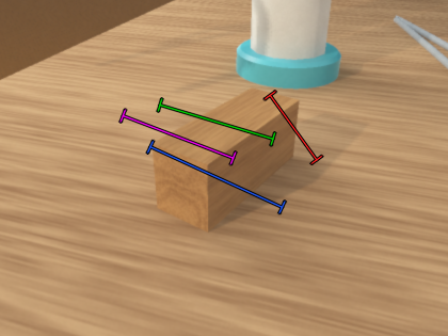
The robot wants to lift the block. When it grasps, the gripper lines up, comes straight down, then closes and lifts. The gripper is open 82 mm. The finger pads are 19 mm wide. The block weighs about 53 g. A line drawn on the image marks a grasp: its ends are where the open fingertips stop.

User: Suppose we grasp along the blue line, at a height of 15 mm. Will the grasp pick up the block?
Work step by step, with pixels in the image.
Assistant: Open fingertips: (150, 146) and (282, 207)
Way in: clear.
The fingers overlap it by 21 mm from their tips.
Width at the pads: 31 mm
Once gripped, the pads press on it head-on.
Weight: about 53 g
Center of mass: (232, 150), 20 mm horizontally from the middle of where it's gripped
The pads can hold that.
Answer: Yes.
